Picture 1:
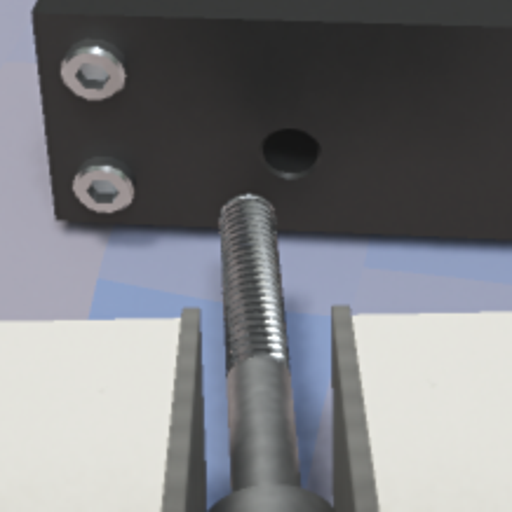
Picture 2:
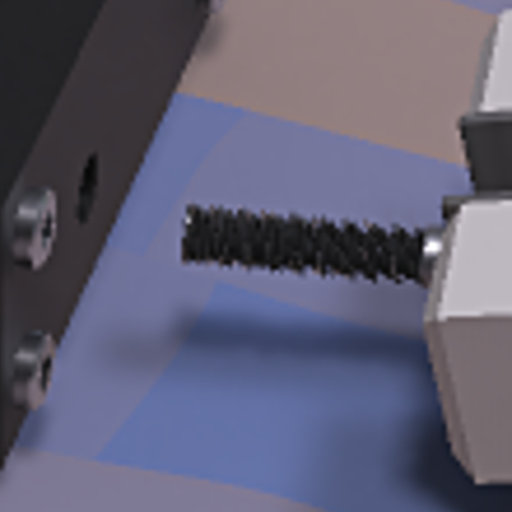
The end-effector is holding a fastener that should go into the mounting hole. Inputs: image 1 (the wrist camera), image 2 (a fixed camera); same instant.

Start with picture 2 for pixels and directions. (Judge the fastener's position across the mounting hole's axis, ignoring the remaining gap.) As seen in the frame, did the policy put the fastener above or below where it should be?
Below
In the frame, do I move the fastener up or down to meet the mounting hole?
up
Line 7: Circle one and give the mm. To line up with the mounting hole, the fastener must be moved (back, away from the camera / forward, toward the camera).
Back, away from the camera, 2.7 mm
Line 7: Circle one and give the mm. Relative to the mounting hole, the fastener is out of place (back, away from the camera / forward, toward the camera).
Forward, toward the camera, 2.7 mm
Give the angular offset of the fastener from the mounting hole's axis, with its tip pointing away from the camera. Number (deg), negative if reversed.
-6
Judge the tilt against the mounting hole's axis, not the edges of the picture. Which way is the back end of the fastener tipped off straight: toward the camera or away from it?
The back end is tipped away from the camera.
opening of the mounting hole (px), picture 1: (290, 153)
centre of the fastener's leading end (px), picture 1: (247, 214)
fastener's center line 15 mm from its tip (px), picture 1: (256, 343)
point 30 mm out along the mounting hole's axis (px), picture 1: (271, 409)
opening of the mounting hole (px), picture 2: (88, 188)
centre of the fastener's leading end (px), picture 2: (185, 233)
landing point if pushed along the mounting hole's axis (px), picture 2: (76, 214)
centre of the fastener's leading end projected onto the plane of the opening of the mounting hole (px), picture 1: (254, 152)
